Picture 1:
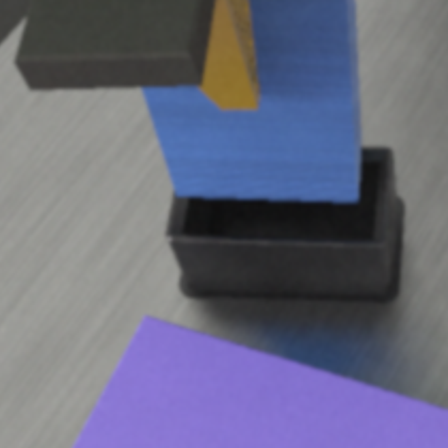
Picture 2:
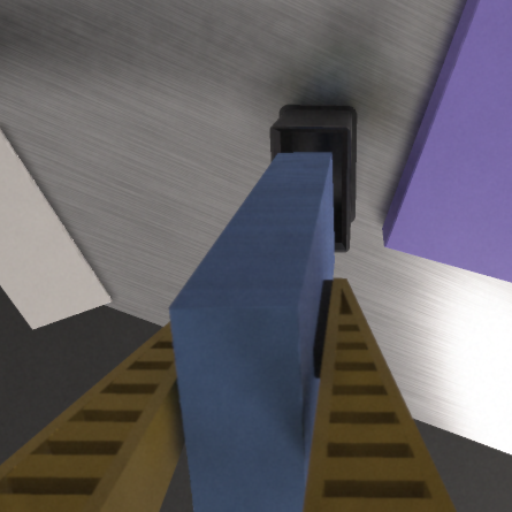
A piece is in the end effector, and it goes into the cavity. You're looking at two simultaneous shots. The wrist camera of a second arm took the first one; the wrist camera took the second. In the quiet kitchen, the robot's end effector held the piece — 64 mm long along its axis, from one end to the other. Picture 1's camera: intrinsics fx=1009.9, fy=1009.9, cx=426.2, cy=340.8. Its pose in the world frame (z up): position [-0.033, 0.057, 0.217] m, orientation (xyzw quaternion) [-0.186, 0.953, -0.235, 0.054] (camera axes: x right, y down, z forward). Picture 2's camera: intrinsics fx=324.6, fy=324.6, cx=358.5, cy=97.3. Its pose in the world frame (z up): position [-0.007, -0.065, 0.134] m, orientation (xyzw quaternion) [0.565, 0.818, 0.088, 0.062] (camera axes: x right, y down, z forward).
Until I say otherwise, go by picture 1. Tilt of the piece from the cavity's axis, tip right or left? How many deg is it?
left, 2 deg

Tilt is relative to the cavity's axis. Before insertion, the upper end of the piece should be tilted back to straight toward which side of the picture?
Left
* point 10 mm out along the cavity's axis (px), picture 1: (275, 165)
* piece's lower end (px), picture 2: (307, 208)
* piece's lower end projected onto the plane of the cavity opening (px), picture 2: (311, 194)
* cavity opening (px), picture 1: (281, 191)
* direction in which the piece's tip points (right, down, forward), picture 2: [-0.01, -0.17, 0.99]
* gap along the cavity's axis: 9 mm
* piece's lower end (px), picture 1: (270, 166)
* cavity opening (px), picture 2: (311, 192)
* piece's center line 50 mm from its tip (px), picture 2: (268, 340)
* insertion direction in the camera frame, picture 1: [0.01, 0.47, 0.88]
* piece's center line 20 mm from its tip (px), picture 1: (260, 108)
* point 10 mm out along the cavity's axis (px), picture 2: (306, 206)
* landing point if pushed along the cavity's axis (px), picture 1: (276, 191)
